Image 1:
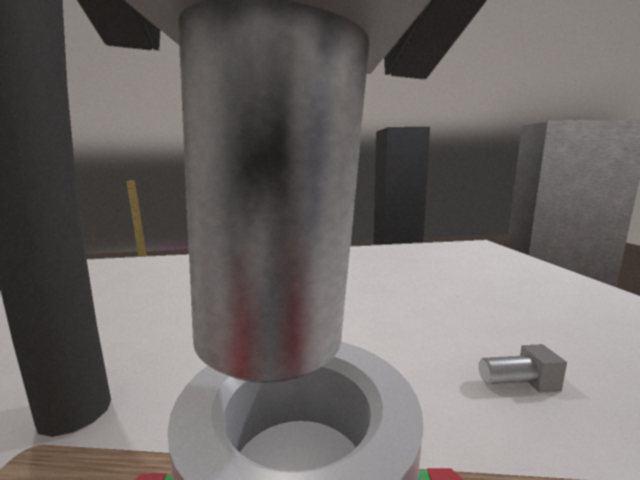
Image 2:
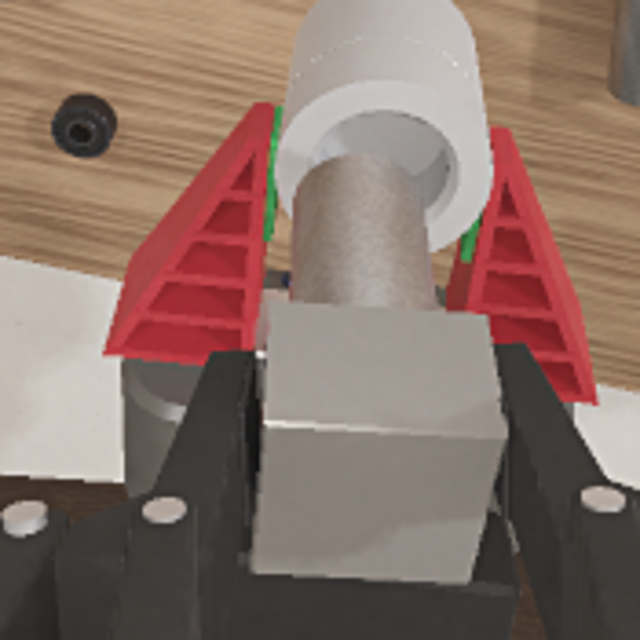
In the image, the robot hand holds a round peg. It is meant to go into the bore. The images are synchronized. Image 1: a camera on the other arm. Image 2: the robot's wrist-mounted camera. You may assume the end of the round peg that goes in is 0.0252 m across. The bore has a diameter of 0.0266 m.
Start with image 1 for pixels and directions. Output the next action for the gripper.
Tilt the round peg's tail end 3° left and 2° away from the camera, pivoting on its tip. Move the round peg 5.0 mm right and 1.1 mm toward the camera. Then guide it straight in.
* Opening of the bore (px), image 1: (298, 397)
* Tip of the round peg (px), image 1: (269, 343)
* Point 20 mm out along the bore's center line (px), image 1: (297, 295)
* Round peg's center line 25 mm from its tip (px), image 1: (273, 202)
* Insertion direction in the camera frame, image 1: [-0.01, 0.97, 0.25]
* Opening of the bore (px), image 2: (383, 175)
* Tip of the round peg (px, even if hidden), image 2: (357, 200)
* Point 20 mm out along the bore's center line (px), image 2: (383, 234)
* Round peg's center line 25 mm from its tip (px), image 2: (361, 287)
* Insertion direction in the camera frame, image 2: [0.04, -0.53, 0.85]
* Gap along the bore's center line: 10.8 mm
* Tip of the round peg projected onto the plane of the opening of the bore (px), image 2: (358, 170)
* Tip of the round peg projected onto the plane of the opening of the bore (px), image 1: (270, 395)
